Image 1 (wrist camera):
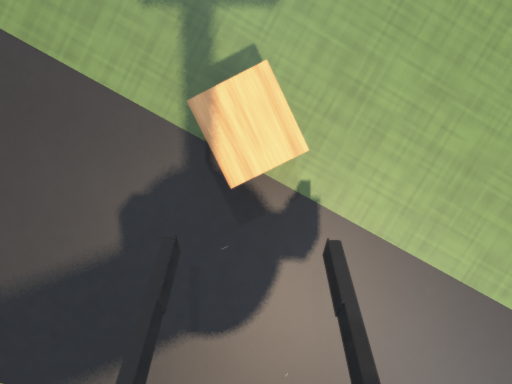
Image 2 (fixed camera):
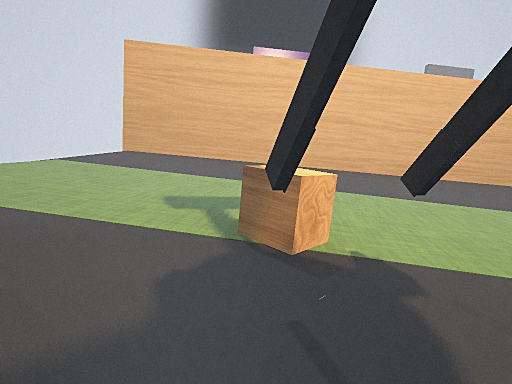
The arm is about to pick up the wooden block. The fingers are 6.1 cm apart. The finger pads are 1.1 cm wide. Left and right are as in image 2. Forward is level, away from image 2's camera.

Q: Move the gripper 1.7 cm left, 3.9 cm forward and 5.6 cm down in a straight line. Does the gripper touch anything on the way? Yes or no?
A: Yes
